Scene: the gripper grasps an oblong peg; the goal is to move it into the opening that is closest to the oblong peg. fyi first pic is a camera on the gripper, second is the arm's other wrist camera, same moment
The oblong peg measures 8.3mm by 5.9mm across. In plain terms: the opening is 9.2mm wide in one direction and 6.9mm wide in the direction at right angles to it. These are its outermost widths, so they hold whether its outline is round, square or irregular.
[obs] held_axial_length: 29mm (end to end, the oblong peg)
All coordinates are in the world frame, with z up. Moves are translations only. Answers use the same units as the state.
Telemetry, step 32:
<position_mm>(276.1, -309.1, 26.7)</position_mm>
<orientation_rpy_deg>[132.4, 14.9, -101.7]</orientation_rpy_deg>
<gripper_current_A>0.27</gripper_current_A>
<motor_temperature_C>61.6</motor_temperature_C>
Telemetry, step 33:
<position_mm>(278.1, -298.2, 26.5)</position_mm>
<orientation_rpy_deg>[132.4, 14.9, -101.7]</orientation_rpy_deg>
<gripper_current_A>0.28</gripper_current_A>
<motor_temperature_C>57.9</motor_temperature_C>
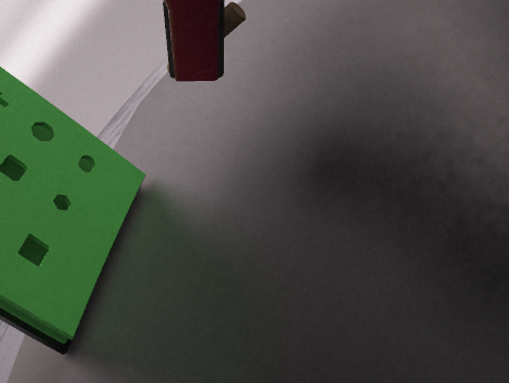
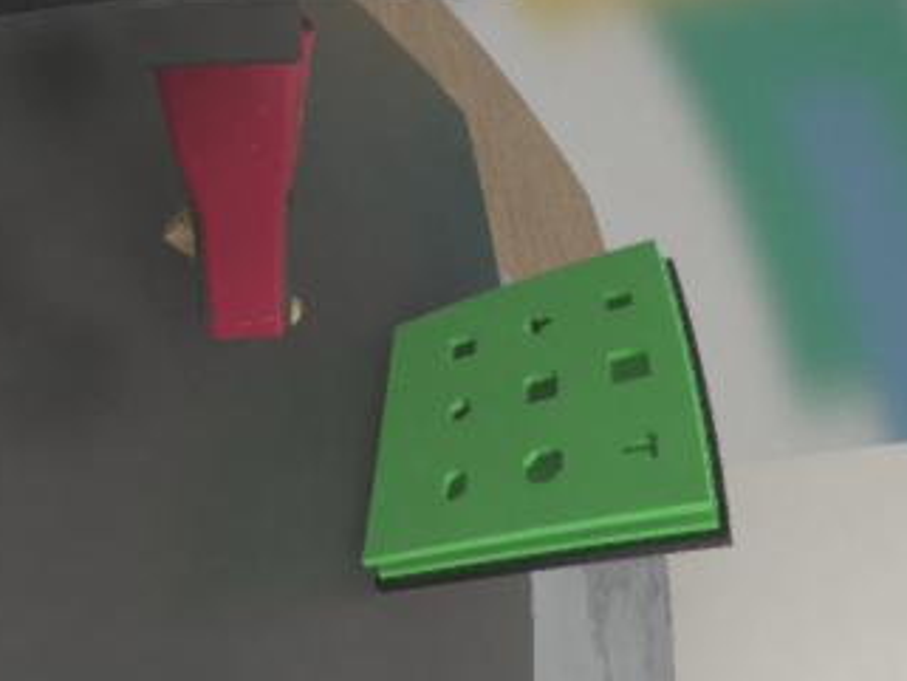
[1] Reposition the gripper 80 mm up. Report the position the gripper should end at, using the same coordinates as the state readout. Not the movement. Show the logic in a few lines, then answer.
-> Now at (278.1, -298.2, 26.5)
Move by (0.0, 0.0, 80.0)
x: 278.1 + 0.0 = 278.1
y: -298.2 + 0.0 = -298.2
z: 26.5 + 80.0 = 106.5
Answer: (278.1, -298.2, 106.5)
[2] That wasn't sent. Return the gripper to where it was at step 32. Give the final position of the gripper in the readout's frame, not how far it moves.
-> (276.1, -309.1, 26.7)
